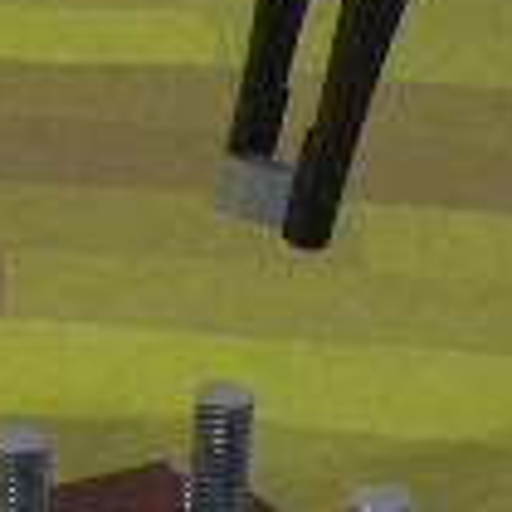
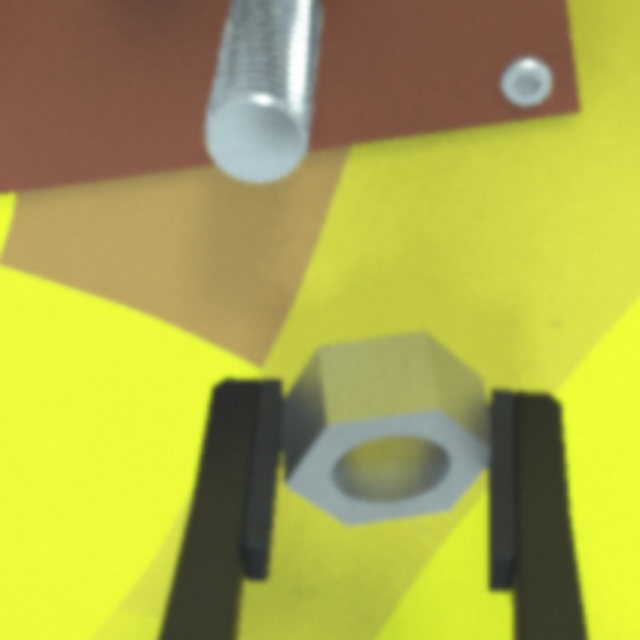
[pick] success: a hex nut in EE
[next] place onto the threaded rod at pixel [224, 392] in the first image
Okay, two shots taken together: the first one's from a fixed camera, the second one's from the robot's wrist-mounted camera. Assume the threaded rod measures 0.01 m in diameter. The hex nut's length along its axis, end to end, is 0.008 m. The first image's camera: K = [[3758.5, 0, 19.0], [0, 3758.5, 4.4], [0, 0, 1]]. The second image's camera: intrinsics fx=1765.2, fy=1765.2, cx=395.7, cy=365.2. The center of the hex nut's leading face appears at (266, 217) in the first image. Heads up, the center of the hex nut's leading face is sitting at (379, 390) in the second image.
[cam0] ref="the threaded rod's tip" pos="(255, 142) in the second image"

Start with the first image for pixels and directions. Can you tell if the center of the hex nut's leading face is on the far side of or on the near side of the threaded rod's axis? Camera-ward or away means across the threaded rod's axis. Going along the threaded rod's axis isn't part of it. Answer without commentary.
Far side
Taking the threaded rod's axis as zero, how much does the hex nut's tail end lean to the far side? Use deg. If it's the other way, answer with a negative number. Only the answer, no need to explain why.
14
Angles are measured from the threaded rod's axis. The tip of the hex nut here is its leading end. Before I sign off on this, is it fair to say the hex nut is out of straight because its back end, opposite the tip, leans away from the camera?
Yes
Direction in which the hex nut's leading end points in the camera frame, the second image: [-0.12, -0.79, 0.60]
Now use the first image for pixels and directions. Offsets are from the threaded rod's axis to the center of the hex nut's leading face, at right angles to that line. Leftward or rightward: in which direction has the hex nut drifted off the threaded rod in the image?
Rightward
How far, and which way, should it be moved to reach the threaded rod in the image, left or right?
4 mm left
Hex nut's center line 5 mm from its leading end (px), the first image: (274, 187)
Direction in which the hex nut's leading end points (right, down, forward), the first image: [-0.23, 0.97, 0.09]
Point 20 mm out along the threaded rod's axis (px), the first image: (234, 274)
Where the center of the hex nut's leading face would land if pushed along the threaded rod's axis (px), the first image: (255, 353)
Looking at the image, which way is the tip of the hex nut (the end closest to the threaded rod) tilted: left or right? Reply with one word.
left
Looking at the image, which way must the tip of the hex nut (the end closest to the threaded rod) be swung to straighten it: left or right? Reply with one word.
right
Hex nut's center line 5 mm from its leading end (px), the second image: (386, 436)
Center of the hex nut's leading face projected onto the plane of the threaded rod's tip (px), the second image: (386, 240)
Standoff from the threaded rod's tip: 23 mm
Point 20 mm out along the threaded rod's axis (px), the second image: (236, 263)
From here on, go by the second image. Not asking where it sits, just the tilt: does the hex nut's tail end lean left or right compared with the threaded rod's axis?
Right
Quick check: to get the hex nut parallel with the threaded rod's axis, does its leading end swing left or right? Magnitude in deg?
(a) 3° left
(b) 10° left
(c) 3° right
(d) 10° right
d
